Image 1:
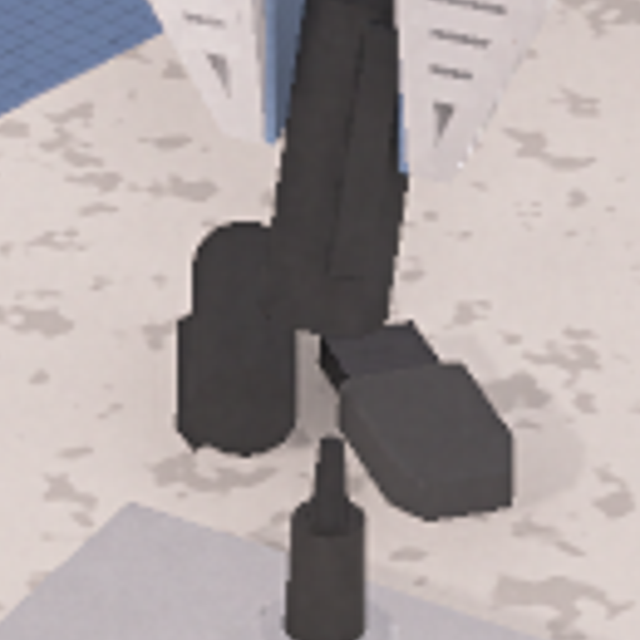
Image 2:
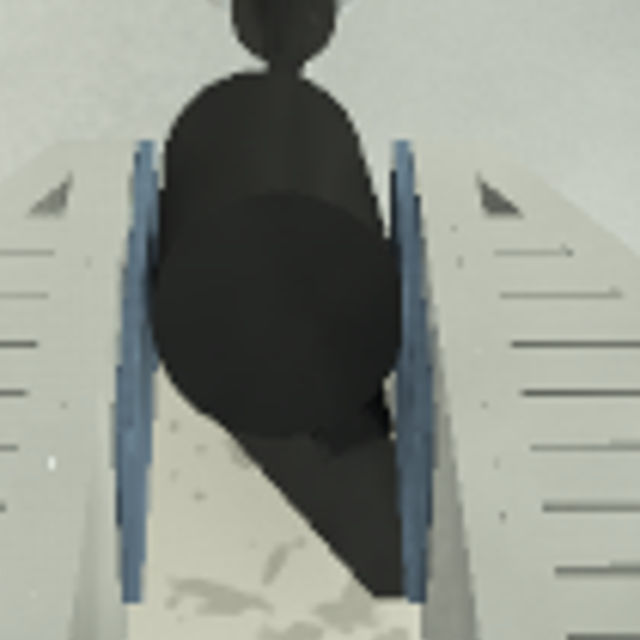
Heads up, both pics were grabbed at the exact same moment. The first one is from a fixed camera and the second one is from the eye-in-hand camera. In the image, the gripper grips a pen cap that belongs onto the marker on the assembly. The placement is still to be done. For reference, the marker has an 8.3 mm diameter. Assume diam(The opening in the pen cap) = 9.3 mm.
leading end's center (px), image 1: (322, 315)
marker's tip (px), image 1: (332, 442)
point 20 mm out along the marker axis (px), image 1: (339, 269)
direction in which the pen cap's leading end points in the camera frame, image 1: [-0.14, 0.94, 0.32]
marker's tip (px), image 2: (284, 69)
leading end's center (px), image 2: (262, 167)
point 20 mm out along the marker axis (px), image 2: (286, 206)
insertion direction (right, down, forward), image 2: [0.00, -0.49, 0.87]
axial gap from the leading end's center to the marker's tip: 14 mm
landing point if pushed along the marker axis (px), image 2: (263, 71)
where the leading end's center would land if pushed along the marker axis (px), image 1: (317, 440)

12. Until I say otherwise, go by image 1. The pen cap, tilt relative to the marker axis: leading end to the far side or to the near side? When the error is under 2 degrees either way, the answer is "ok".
near side

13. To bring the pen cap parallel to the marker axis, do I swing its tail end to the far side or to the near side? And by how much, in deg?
13 degrees to the near side

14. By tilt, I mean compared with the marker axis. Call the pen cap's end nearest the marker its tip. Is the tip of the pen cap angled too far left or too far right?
Too far left
